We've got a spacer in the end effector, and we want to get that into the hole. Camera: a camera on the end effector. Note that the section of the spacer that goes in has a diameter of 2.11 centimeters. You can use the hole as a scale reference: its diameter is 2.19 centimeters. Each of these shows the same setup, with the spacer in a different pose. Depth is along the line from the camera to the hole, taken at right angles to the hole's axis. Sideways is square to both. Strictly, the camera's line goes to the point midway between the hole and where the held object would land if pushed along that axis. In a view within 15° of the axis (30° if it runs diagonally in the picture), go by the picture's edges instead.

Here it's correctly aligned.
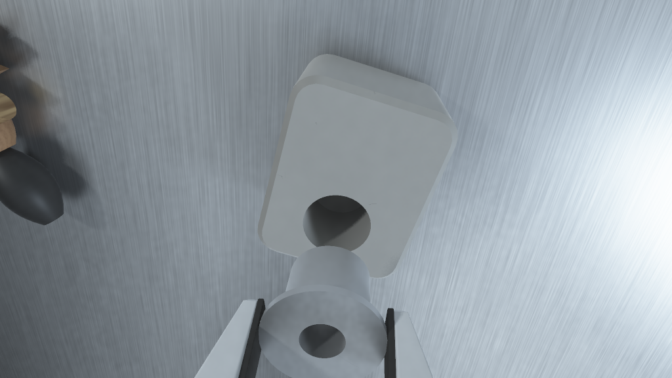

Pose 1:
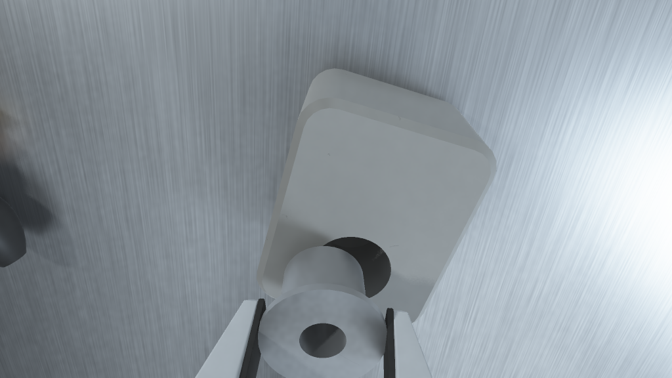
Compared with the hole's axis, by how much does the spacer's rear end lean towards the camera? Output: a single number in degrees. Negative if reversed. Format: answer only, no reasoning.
1
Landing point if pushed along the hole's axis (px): [324, 270]

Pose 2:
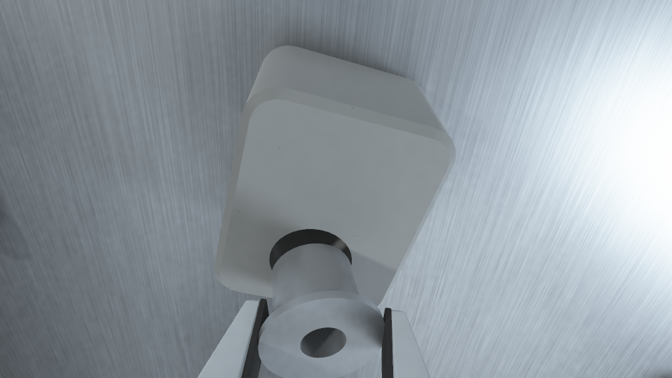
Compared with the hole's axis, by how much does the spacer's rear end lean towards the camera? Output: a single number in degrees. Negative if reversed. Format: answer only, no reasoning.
0
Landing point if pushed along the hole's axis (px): [311, 267]

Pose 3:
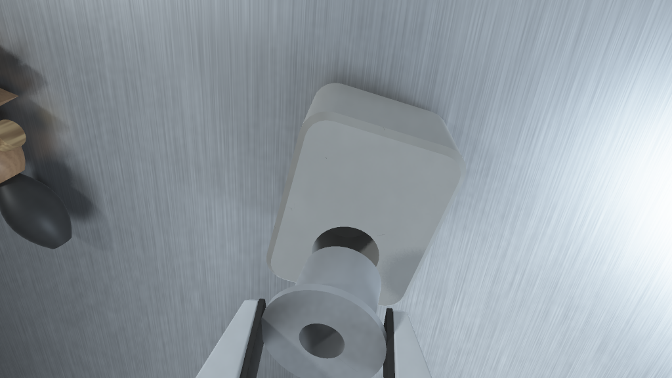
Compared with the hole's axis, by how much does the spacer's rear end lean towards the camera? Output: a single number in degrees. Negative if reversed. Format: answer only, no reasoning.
-1
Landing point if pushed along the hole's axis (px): [345, 231]

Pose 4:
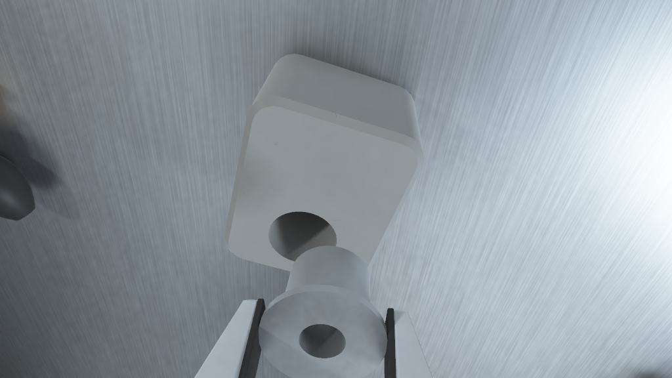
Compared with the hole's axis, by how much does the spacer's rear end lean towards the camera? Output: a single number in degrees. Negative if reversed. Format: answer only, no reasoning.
8
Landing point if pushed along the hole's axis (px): [336, 224]

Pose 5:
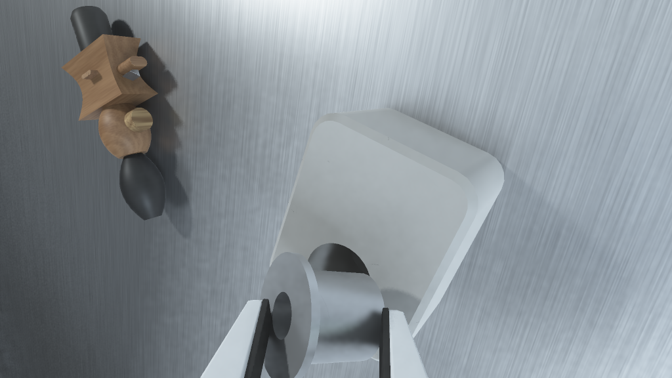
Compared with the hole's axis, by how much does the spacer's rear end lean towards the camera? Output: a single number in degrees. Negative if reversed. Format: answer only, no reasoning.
-10
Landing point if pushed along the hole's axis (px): [379, 296]

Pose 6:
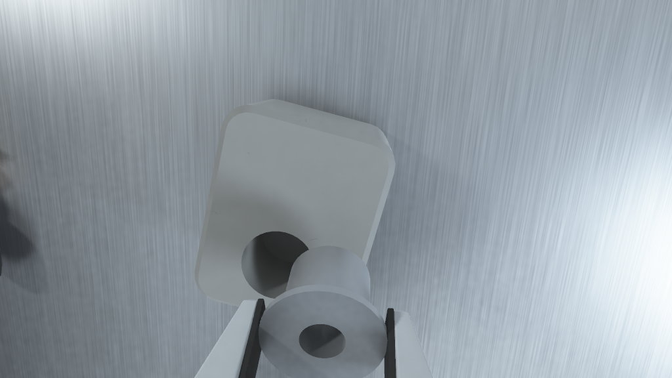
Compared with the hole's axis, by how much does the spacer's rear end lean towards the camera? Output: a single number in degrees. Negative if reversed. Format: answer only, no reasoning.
-12
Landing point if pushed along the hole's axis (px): [333, 259]

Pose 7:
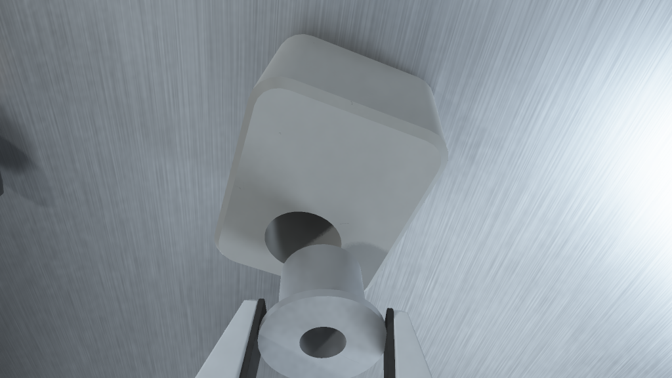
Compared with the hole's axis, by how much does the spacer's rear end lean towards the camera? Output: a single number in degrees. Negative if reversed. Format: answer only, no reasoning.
5
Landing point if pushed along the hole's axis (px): [325, 248]
